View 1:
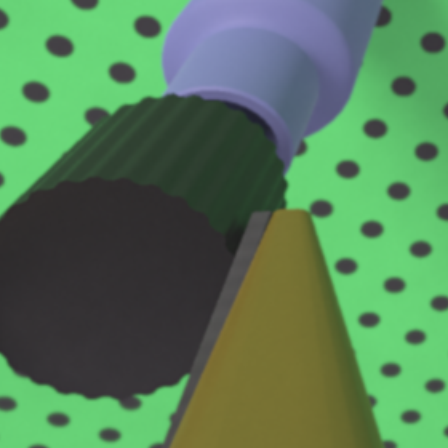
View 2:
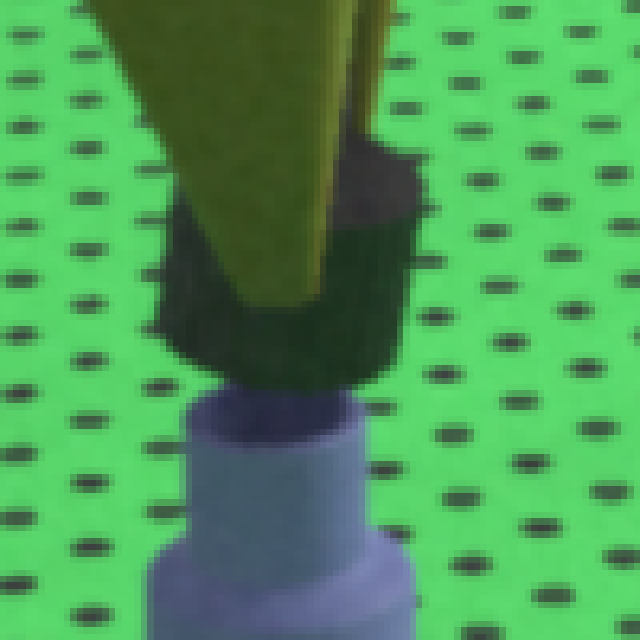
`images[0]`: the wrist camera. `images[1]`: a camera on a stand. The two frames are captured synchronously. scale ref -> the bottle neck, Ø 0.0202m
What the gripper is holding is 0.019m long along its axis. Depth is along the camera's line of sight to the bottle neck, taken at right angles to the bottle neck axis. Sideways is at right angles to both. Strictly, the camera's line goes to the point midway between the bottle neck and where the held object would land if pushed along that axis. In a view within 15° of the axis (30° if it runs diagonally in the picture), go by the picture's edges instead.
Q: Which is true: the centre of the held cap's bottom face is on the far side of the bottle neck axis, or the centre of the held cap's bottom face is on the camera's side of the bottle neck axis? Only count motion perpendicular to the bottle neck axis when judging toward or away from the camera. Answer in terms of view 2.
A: far side
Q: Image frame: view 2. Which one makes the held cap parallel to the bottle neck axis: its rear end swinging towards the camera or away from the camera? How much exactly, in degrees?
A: away, 3°
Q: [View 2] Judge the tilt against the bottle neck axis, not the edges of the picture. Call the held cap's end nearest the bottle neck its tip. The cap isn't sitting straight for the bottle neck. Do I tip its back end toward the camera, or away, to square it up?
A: Away
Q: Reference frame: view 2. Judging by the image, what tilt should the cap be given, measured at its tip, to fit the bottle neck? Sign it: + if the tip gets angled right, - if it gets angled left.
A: 9°
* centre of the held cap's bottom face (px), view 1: (180, 189)
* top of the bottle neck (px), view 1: (217, 148)
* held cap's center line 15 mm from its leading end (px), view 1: (126, 265)
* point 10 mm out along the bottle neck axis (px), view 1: (189, 200)
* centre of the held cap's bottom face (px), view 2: (276, 335)
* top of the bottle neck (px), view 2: (273, 412)
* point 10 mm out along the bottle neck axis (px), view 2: (271, 326)
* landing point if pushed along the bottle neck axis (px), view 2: (278, 405)
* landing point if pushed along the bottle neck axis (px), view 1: (203, 148)
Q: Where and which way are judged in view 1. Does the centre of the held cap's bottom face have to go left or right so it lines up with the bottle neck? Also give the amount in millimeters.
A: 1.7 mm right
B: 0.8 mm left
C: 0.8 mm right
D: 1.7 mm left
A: A
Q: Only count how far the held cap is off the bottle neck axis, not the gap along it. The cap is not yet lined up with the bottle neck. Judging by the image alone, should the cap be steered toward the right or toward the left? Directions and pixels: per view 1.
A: Toward the right
